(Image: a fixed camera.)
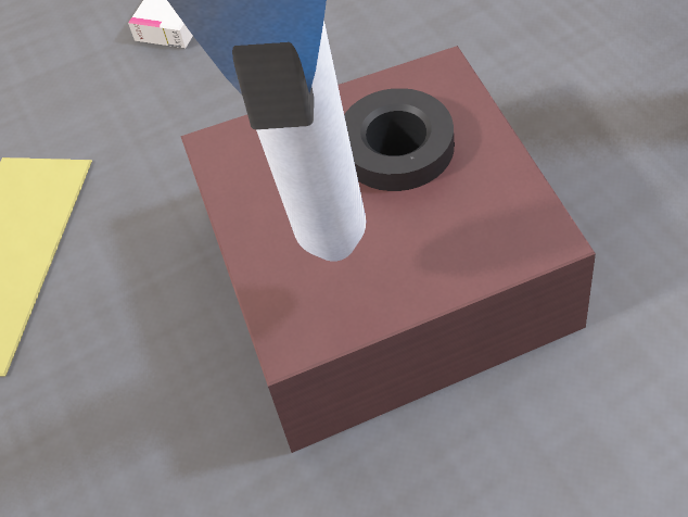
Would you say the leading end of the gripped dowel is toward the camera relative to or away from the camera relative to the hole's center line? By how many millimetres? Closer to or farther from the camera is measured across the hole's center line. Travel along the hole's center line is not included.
toward, 36.9 mm
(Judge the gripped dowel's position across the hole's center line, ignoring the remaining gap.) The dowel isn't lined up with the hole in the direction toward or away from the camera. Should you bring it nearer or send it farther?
Farther
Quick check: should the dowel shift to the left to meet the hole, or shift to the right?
It should shift to the right.
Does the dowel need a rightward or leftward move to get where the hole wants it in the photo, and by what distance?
Rightward, 15.9 mm
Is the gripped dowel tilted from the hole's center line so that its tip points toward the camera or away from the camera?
away
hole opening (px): (395, 129)
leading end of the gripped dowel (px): (335, 242)
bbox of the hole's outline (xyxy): [365, 107, 426, 152]
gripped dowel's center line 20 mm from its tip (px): (321, 193)
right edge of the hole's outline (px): (425, 125)
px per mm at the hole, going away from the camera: 3.3
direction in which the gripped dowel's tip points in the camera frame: [0.01, 0.53, 0.85]
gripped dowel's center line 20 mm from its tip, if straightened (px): (321, 176)
